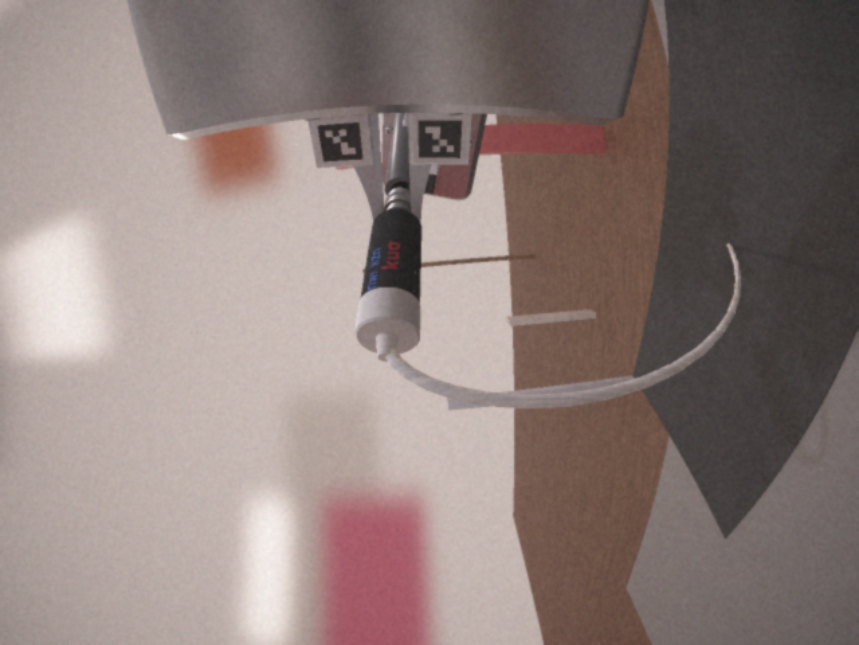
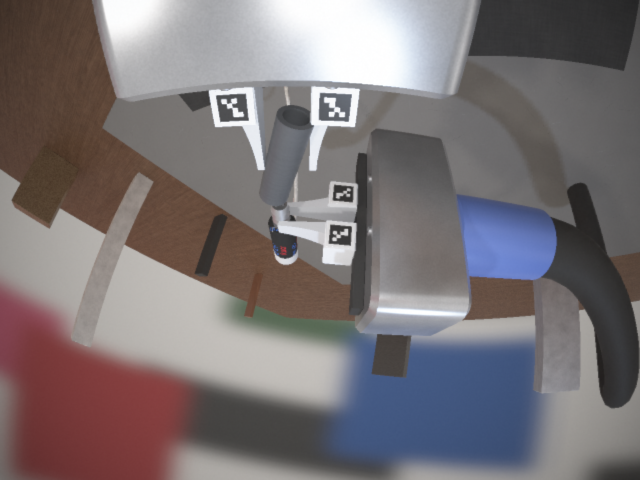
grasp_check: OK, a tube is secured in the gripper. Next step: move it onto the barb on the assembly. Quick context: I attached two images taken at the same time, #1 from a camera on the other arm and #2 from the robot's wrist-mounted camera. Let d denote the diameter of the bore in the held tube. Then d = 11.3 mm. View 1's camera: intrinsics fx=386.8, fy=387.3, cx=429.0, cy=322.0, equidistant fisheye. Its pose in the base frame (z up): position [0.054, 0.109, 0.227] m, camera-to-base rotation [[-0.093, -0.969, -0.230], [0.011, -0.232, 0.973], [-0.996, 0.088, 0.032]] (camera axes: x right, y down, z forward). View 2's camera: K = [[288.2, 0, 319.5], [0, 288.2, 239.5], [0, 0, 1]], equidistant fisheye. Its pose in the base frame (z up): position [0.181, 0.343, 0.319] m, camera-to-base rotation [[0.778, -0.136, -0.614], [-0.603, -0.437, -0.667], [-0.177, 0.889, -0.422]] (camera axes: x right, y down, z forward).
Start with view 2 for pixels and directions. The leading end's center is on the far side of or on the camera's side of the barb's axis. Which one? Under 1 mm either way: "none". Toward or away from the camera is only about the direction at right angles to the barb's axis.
far side
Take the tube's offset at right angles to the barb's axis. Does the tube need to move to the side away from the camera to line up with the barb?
No
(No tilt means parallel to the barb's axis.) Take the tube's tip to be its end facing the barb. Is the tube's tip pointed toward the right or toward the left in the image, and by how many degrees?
Toward the left, 14.2°
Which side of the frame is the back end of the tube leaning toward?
Right
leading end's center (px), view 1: (404, 190)
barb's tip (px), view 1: (400, 196)
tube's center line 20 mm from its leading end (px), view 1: (407, 157)
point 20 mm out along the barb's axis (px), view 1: (403, 170)
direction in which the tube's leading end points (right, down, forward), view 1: [-0.04, 0.92, -0.38]
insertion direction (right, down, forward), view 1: [0.00, 0.80, -0.60]
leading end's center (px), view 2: (273, 193)
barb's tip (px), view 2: (279, 204)
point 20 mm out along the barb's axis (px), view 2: (276, 181)
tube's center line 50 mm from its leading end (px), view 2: (294, 122)
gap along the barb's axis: 8 mm
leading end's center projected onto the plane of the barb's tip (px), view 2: (275, 202)
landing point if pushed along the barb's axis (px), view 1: (402, 202)
